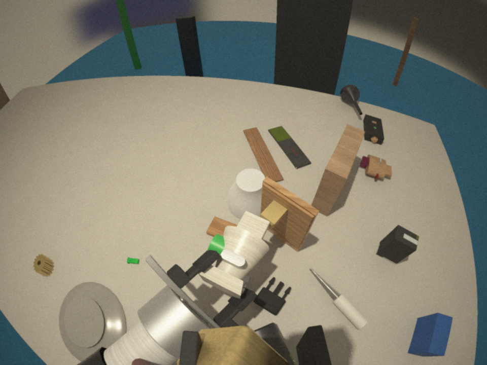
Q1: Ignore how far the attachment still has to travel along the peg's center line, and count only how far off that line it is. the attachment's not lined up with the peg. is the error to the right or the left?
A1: to the left

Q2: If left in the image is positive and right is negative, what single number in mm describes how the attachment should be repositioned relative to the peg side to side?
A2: -8.3 mm

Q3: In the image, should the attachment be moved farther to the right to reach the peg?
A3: Yes

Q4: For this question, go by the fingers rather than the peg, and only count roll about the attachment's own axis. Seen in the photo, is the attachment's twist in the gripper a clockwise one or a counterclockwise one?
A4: It's a counterclockwise twist.

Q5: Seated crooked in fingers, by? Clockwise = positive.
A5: -30°

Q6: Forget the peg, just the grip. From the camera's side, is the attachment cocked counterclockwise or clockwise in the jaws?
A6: counterclockwise

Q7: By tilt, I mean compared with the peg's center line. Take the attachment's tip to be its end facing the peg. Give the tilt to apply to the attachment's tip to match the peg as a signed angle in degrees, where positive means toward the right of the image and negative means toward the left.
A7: +14°

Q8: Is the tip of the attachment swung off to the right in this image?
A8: No.

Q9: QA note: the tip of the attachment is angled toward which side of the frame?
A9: Left

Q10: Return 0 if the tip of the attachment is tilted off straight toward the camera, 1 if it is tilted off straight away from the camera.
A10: 1

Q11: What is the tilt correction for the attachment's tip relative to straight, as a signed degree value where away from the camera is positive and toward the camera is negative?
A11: -4°
